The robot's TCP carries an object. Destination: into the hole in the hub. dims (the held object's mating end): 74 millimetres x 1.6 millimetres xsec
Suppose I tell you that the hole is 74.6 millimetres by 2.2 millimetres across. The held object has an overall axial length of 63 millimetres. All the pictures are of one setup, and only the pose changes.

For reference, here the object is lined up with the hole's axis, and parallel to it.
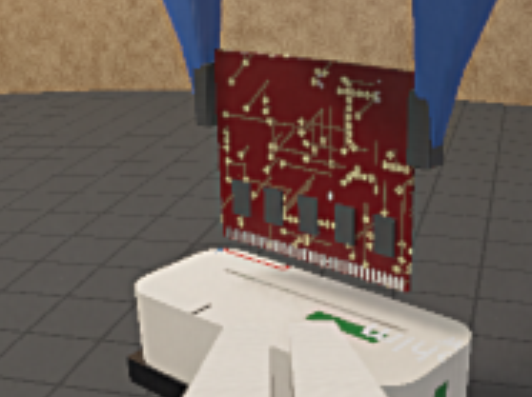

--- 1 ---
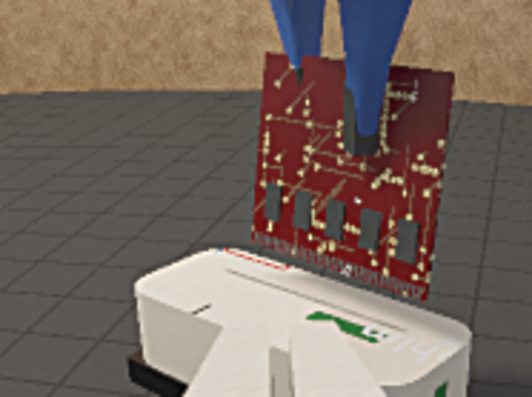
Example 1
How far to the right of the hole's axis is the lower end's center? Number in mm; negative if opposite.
7

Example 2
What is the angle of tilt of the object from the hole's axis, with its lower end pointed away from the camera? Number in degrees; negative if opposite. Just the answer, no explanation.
-7.9

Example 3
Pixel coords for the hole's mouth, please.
(309, 298)

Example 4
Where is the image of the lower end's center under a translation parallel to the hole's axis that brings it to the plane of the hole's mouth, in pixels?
(331, 305)

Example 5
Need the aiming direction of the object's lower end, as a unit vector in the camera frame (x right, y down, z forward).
[-0.09, 0.92, 0.38]

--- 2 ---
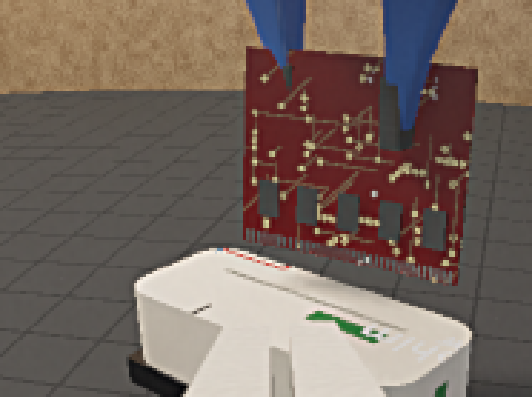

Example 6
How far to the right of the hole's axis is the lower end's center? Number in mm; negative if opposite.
11

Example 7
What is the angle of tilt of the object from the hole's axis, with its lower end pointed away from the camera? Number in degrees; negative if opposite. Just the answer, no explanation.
-3.5

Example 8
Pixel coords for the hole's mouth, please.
(309, 298)

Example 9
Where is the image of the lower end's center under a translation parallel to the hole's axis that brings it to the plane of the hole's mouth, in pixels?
(344, 299)

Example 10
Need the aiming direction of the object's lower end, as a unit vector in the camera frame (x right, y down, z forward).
[-0.04, 0.89, 0.45]

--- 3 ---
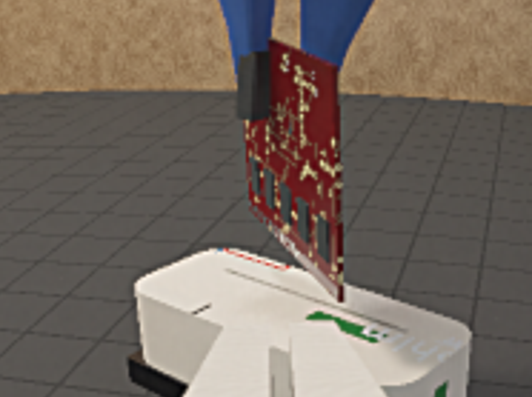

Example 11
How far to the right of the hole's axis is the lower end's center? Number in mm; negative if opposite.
-5

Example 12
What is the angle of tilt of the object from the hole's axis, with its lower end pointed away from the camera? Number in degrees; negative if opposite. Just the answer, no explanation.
2.9

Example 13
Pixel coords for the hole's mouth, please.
(309, 298)

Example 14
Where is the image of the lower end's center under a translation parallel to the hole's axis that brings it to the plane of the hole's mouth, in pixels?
(292, 307)

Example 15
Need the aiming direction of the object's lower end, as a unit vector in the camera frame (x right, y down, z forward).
[0.03, 0.84, 0.55]

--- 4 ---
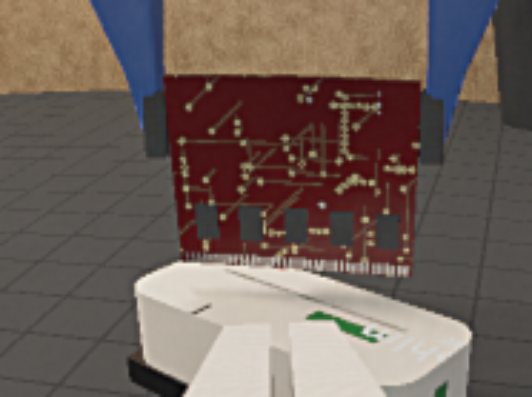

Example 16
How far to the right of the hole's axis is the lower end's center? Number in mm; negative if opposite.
-4

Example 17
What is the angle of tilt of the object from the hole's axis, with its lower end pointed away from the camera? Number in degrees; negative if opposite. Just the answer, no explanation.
7.2

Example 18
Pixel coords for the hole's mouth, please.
(309, 298)

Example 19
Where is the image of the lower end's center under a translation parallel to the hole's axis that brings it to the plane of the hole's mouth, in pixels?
(295, 293)

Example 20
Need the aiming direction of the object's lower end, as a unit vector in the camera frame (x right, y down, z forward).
[0.01, 0.79, 0.61]

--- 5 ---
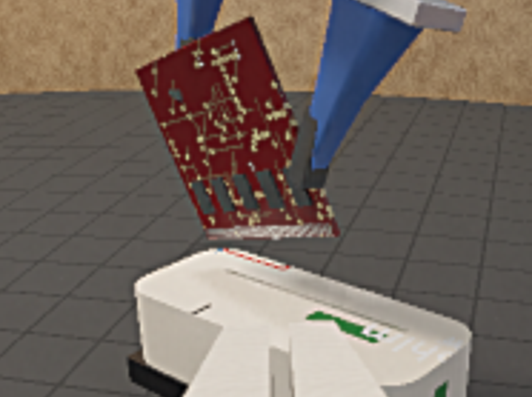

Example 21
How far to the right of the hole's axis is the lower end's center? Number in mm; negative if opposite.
-13

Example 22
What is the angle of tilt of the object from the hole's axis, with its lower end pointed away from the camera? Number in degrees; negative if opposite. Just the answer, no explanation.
-6.5

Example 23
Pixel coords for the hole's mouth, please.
(309, 298)

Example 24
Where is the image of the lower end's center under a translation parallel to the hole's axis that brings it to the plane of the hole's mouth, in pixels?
(269, 299)

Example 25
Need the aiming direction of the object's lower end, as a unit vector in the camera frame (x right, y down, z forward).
[0.36, 0.85, 0.39]

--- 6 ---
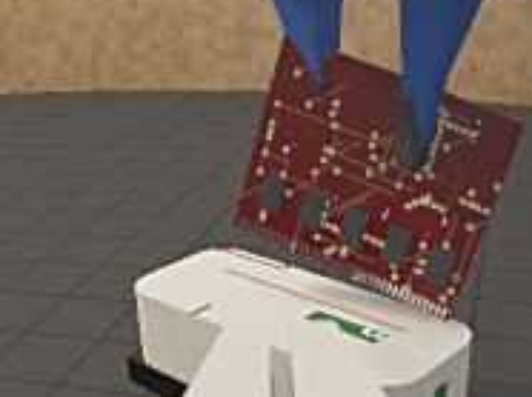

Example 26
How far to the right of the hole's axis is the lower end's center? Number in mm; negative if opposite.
9

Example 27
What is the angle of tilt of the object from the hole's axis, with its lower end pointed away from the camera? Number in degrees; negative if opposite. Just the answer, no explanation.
2.5

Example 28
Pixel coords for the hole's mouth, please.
(309, 298)

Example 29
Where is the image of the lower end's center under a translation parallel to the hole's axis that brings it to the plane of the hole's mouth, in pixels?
(337, 304)

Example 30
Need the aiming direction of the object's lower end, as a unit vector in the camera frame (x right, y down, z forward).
[-0.27, 0.81, 0.52]

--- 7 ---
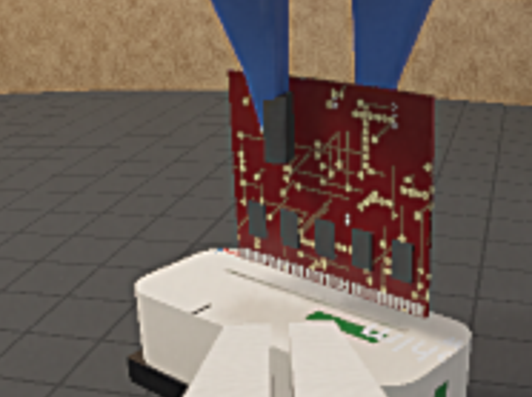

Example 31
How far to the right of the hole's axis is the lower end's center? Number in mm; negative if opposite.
5

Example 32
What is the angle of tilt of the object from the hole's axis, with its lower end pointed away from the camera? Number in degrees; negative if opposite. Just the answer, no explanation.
0.3

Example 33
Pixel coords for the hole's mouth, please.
(309, 298)

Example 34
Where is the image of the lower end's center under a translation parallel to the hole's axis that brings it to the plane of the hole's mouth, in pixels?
(326, 306)

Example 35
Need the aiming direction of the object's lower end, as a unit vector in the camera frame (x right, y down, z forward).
[0.02, 0.86, 0.51]
